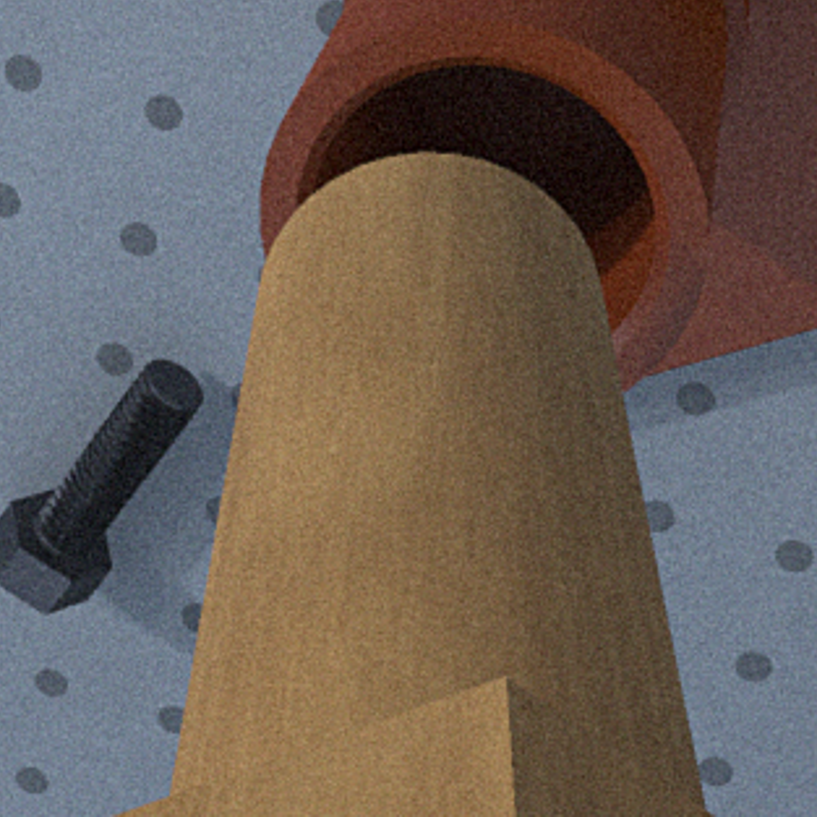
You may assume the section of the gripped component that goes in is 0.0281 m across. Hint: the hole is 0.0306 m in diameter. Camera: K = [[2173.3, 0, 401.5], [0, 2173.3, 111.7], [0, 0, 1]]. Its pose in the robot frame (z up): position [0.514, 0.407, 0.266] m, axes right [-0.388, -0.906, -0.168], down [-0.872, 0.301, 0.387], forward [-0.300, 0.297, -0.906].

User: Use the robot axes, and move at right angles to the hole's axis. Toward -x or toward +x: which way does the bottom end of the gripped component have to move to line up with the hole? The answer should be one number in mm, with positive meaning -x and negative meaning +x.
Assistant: 0.8

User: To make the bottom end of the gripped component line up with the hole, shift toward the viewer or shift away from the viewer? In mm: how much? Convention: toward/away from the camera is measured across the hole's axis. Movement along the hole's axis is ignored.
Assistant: toward, 0.5 mm

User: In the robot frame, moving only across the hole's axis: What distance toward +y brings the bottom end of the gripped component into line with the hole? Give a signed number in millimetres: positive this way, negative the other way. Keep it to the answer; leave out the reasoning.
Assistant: -1.8

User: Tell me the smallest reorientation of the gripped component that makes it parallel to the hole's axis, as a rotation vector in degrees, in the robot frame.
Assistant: [-10, -1, 0]

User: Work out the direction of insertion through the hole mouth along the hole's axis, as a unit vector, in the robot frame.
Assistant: [0.00, 0.00, -1.00]

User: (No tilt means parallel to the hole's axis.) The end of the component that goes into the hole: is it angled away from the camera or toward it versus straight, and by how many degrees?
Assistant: Away from the camera, 7°

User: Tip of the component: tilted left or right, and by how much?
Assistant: Left by 8°

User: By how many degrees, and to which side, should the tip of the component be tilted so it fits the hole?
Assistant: 8° to the right
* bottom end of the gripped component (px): [429, 315]
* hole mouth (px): [480, 232]
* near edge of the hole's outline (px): [529, 79]
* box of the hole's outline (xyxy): [309, 70, 655, 383]
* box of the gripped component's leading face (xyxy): [257, 153, 602, 470]
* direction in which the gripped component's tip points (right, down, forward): [0.01, -0.32, 0.95]
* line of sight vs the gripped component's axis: 24°
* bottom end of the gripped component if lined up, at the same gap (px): [453, 317]
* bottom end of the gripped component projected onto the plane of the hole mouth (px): [458, 230]
